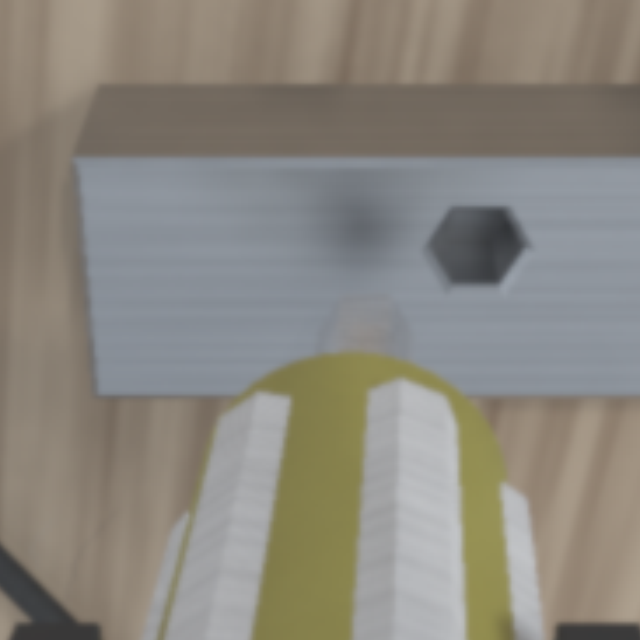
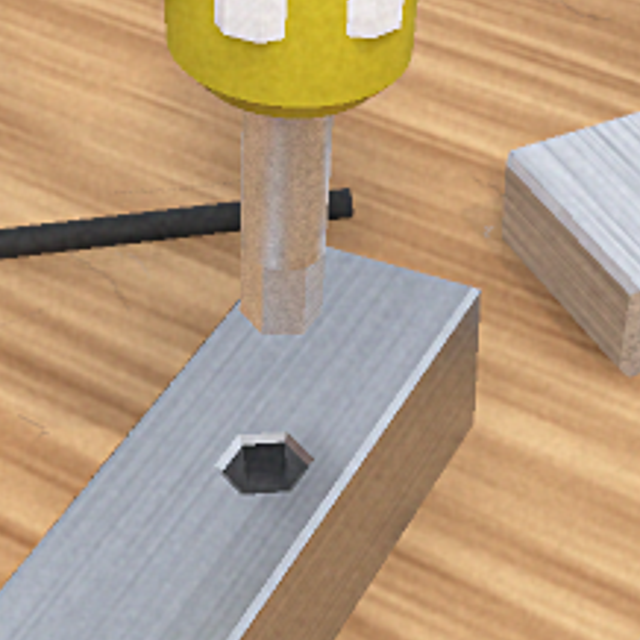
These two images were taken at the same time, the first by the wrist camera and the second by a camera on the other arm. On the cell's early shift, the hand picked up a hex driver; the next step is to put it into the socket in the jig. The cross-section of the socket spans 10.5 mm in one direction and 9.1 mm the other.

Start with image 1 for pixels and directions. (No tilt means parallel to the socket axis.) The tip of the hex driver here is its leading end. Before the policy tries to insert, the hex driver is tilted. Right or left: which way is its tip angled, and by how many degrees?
Right, 2 degrees
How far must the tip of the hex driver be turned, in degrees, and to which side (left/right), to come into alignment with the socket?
2 degrees, left
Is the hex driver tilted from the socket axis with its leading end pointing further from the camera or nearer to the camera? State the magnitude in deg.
4° further
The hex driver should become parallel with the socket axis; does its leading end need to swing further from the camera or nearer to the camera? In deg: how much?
4° nearer
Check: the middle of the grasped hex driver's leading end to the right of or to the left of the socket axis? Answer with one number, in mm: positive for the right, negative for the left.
-12.8
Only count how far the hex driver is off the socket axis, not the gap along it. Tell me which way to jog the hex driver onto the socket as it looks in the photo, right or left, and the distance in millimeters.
Right, 12.8 millimeters
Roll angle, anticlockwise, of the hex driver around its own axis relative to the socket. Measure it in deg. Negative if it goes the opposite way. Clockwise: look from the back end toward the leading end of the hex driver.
0
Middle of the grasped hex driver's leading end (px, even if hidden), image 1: (365, 330)
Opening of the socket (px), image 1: (478, 251)
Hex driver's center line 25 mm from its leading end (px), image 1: (357, 440)
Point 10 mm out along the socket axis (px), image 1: (486, 291)
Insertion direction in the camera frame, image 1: [0.00, -0.52, 0.85]
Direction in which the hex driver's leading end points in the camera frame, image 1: [0.05, -0.46, 0.89]
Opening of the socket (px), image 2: (264, 462)
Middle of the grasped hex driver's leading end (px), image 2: (280, 316)
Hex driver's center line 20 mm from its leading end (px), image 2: (285, 166)
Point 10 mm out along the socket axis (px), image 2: (258, 399)
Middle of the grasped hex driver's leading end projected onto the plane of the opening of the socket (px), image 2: (286, 394)
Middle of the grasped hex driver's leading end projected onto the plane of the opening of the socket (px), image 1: (363, 279)
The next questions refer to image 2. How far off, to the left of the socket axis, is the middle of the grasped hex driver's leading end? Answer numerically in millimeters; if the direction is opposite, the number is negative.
-3.4
